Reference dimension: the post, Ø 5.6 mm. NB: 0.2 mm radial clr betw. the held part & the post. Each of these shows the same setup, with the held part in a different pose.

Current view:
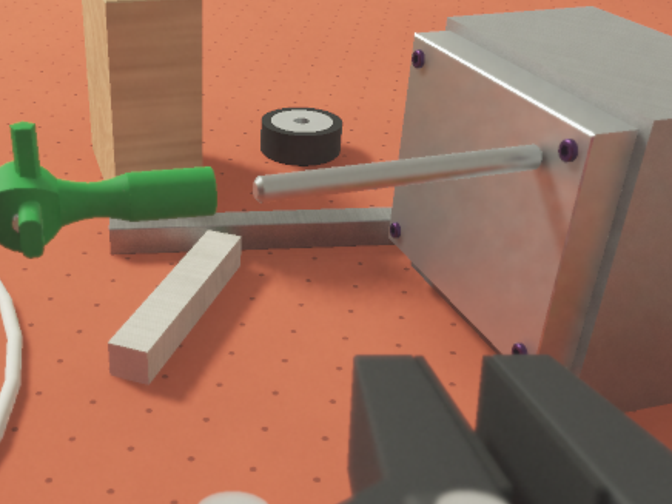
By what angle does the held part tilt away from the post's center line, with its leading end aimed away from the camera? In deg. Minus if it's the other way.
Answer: -5

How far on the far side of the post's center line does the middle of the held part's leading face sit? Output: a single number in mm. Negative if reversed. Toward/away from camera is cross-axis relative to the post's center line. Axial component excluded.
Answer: -1.1

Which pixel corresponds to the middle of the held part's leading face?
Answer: [212, 191]

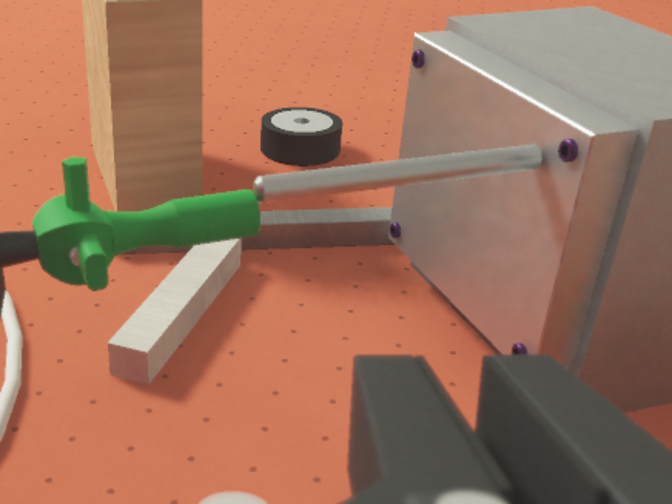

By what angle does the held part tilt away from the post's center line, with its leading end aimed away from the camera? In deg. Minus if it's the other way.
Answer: 2

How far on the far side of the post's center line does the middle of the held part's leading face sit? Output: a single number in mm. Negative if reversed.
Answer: 2.3

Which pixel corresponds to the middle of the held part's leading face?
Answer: [252, 212]

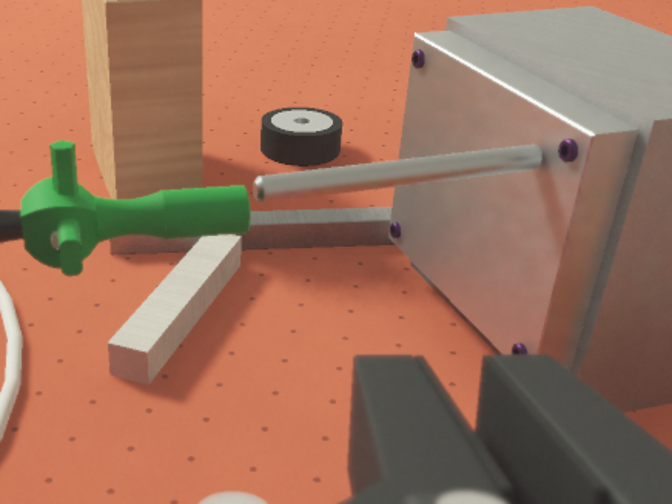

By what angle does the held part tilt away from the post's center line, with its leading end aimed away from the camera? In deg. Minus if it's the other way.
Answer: -5

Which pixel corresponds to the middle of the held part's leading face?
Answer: [245, 209]

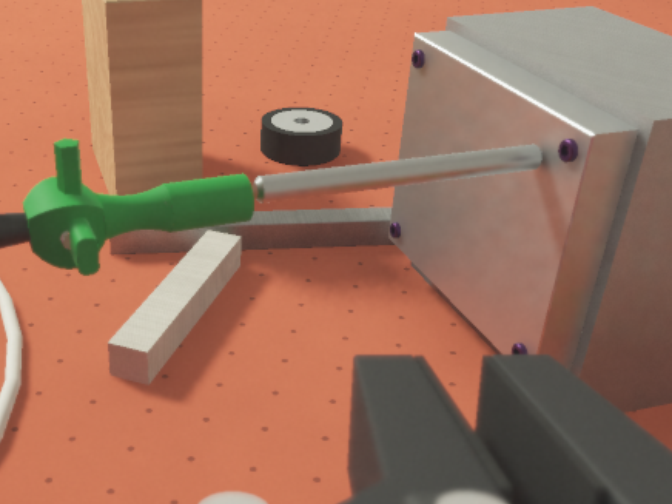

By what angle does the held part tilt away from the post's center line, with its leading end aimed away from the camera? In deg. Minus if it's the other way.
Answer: 2

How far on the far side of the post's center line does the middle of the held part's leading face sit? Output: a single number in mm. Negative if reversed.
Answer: 1.0

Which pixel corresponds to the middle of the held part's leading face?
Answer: [246, 197]

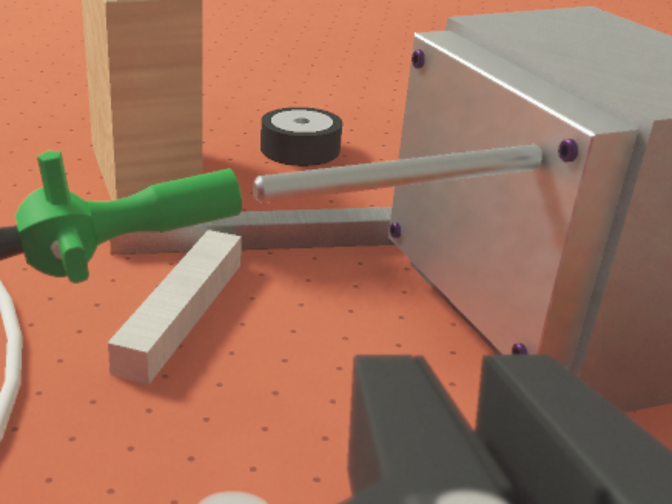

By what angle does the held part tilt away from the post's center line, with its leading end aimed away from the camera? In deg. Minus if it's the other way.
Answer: -2

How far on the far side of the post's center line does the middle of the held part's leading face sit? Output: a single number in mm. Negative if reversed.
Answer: 3.7

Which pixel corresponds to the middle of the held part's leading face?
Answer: [234, 191]
